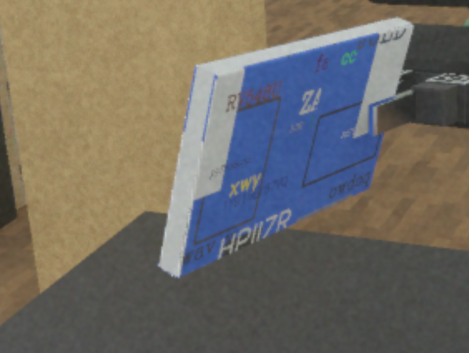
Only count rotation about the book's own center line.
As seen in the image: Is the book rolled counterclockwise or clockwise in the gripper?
clockwise
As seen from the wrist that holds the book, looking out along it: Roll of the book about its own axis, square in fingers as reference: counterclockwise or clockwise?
counterclockwise
